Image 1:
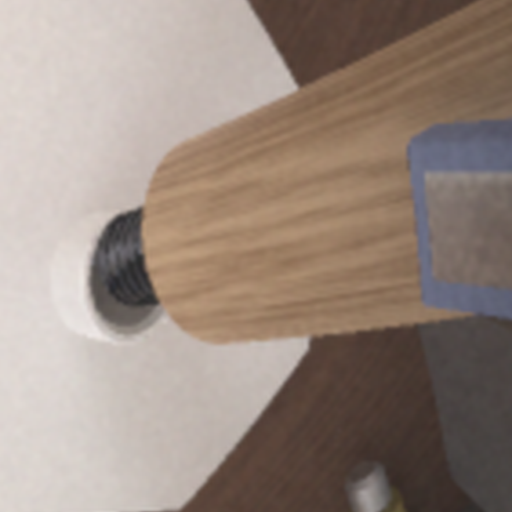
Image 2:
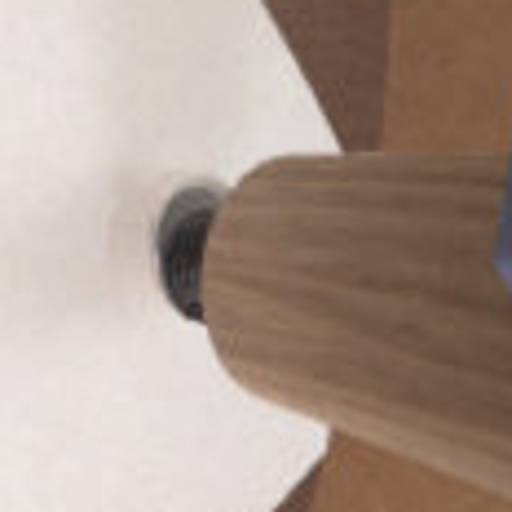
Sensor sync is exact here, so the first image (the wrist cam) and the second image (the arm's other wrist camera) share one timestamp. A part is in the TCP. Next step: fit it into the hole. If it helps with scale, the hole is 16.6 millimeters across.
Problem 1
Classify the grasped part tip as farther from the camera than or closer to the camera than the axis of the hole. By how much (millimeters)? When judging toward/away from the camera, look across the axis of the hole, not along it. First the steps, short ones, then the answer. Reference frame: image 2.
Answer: Image 2: leading end at [204, 265], hole at [205, 244]
Image 1: leading end at [131, 259], hole at [132, 277]
Let g be the gap along the axis, d the offset away from image 2's camera, and s the offset downward in image 2
s ≈ 2.8 mm
In image 2 it looks -0.5 mm out along the axis: 0.63 g + 0.77 d - 0.01 s = -0.5
In image 1 it looks -0.5 mm out along the axis: 0.61 g - 0.42 d - 0.67 s = -0.5
Solving: g = 1.2 mm, d = -1.6 mm
=> closer, 1.6 mm

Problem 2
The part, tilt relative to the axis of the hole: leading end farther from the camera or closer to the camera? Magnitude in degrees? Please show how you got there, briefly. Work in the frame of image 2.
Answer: Leading end at [204, 265]
50 mm back along its center line: [449, 308]
If it were straight, that would be at [482, 255]
The difference has a component of 30.8 px closer to the camera
At about 5.2 px/mm, that's 30.8 / 5.2 = 5.9 mm
Its tail end leans asin(5.9 / 50) = 7° that way, so its leading end points farther from the camera
=> farther, 7°

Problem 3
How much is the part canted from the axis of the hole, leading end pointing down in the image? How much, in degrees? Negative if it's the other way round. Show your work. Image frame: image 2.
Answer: Leading end at [204, 265]
50 mm back along its center line: [449, 308]
If it were straight, that would be at [482, 255]
The difference has a component of 49.6 px down in the image
At about 10.53 px/mm, that's 49.6 / 10.53 = 4.7 mm
Its tail end leans asin(4.7 / 50) = 5° that way, so its leading end points up in the image
=> -5

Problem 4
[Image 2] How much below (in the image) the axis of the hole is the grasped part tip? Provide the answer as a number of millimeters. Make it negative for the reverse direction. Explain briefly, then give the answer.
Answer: Leading end at [204, 265], hole at [205, 244]
Gap along the axis ≈ 1.2 mm
Pushed straight in, it lands at [198, 266]
Its miss has a component of 20.7 px down in the image
Scale that way ≈ 7.28 px/mm
Offset = 20.7 / 7.28 = 2.8 mm
=> +2.8
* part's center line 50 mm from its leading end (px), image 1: [361, 200]
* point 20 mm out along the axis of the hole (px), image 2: [298, 238]
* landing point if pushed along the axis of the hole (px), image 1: [127, 259]
